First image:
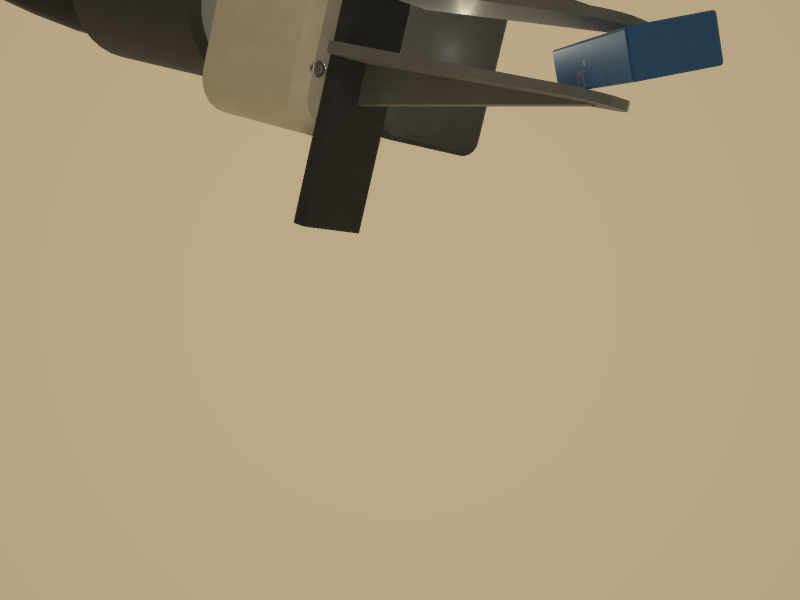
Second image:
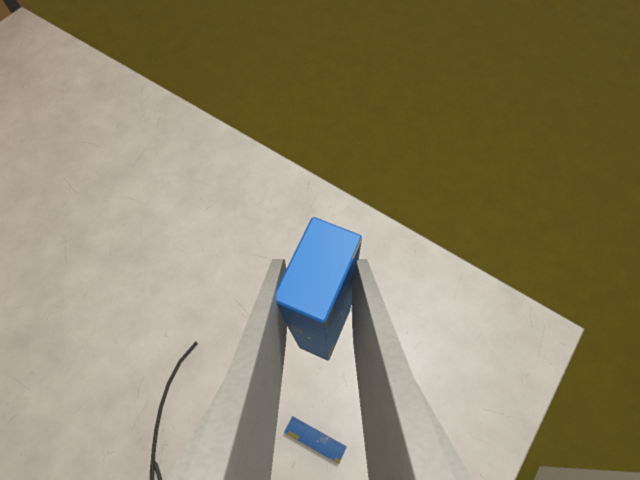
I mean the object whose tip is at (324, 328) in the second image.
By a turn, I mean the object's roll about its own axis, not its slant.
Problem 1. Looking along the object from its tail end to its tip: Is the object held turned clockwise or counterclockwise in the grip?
Clockwise
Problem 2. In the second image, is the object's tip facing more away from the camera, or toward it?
Away
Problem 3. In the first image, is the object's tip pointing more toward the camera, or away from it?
Toward
